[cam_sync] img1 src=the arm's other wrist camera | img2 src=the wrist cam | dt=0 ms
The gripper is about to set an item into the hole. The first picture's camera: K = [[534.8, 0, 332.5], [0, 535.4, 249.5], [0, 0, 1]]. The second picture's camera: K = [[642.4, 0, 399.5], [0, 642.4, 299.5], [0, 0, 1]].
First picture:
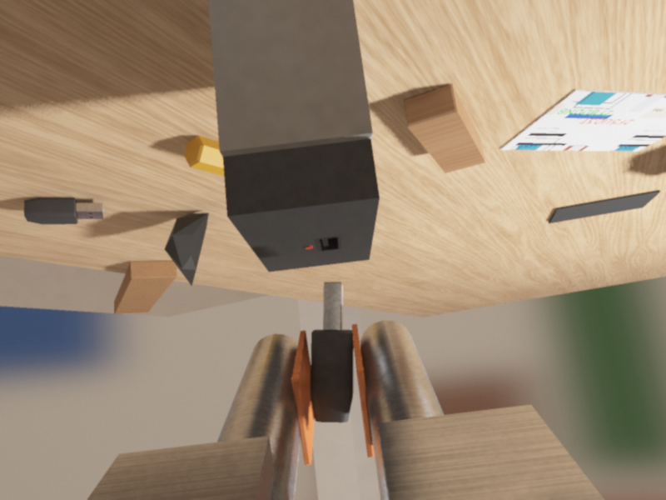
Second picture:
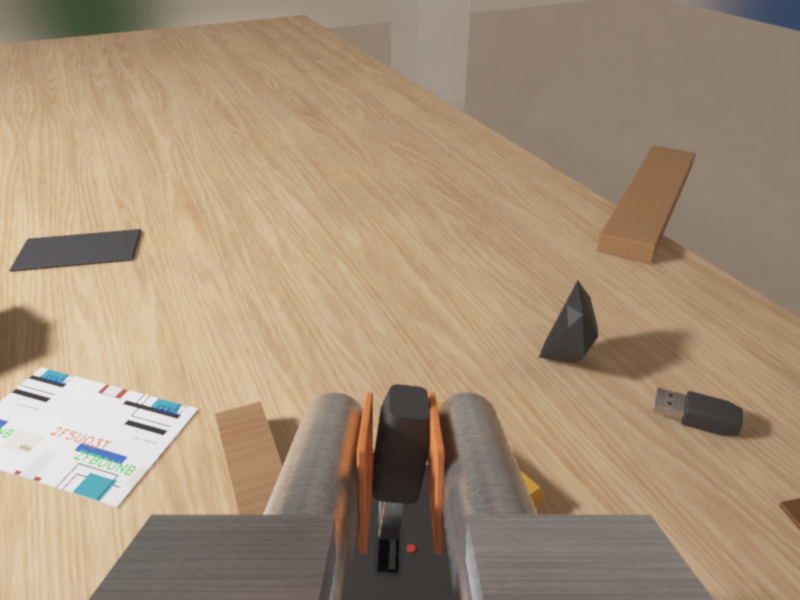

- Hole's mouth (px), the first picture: (328, 244)
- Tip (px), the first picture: (333, 283)
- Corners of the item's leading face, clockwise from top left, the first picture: (323, 281), (341, 282), (343, 284), (326, 284)
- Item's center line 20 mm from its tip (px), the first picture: (332, 361)
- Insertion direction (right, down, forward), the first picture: [-0.12, -0.96, 0.24]
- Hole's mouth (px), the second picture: (388, 548)
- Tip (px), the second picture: (388, 518)
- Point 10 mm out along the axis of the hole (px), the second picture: (388, 522)
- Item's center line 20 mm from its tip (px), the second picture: (399, 453)
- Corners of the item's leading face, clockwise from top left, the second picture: (379, 498), (397, 499), (398, 541), (377, 539)
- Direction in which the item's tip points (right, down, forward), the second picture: [-0.13, 0.87, 0.48]
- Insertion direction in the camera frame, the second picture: [0.00, 0.82, 0.58]
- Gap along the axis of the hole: 10.4 mm
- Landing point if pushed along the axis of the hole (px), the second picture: (388, 546)
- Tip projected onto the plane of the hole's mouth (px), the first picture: (329, 244)
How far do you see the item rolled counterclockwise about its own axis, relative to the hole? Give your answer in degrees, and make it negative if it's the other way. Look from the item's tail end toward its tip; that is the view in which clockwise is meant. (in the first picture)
1
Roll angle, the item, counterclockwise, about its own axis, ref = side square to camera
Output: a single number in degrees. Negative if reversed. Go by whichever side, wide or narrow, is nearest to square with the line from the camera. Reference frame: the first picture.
3
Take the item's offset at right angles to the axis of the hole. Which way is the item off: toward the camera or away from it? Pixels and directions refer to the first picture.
Away from the camera, 0.7 mm.
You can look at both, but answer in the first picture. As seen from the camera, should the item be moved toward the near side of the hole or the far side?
near
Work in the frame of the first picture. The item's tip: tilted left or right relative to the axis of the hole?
Right
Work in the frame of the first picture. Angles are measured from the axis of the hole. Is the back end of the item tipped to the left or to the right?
left
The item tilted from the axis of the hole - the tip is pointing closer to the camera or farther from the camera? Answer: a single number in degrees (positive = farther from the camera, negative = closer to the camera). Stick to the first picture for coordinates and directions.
-7
